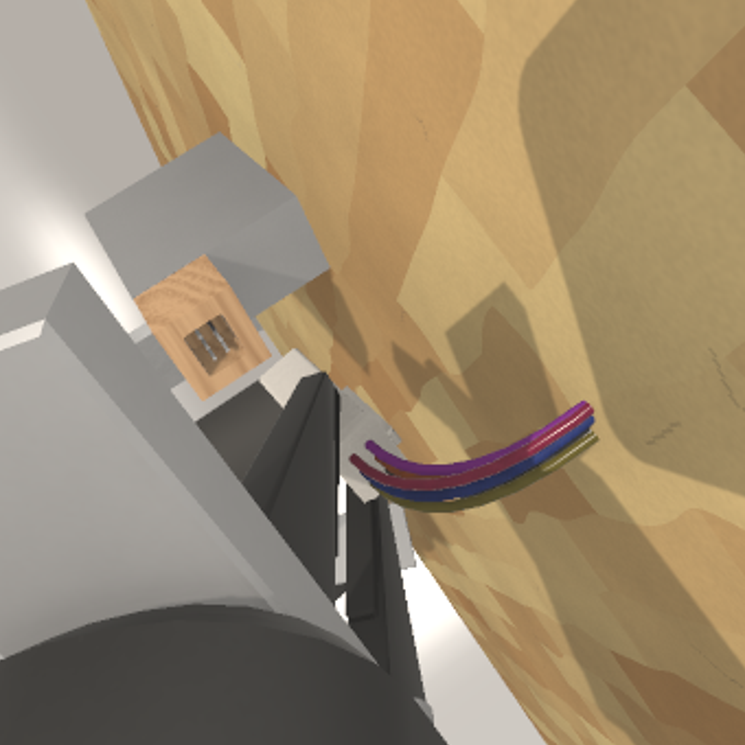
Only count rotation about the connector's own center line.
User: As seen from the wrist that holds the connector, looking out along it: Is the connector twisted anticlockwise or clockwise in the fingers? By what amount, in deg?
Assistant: anticlockwise, 7 deg

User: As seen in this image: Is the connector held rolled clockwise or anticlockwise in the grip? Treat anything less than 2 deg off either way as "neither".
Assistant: anticlockwise

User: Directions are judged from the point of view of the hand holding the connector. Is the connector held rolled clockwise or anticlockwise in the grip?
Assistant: anticlockwise

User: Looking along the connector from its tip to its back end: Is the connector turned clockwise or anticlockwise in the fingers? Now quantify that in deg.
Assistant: clockwise, 7 deg
